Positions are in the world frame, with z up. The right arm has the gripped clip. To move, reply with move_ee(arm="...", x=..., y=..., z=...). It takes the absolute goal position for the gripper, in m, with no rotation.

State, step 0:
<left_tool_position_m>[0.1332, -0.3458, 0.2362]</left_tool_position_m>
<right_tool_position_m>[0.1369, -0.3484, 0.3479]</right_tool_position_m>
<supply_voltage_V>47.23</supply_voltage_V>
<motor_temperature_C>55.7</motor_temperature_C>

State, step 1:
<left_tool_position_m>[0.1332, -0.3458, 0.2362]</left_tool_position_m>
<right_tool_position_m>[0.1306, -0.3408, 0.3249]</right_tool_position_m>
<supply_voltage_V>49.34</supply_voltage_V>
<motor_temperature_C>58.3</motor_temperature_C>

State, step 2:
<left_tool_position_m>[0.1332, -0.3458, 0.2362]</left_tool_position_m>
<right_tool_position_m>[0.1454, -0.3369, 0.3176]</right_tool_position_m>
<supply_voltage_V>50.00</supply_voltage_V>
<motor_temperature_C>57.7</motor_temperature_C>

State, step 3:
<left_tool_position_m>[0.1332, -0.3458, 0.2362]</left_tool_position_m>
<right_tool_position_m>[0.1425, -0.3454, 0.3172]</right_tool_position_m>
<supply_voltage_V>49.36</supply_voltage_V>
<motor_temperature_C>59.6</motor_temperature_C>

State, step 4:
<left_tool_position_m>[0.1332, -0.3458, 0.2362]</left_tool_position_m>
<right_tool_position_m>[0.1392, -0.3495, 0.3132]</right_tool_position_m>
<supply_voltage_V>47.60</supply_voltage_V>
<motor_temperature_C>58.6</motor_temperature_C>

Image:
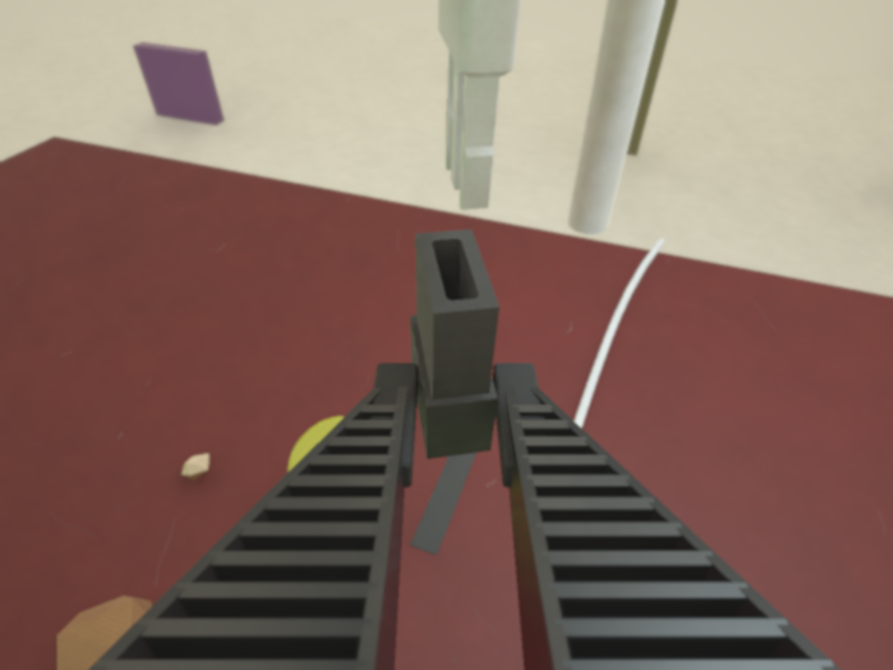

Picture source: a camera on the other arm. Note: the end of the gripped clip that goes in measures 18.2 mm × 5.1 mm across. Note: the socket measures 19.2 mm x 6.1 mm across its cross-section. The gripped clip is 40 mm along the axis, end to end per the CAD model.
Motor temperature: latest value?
58.6 C
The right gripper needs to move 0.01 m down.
move_ee(arm="right", x=0.1392, y=-0.3495, z=0.3032)
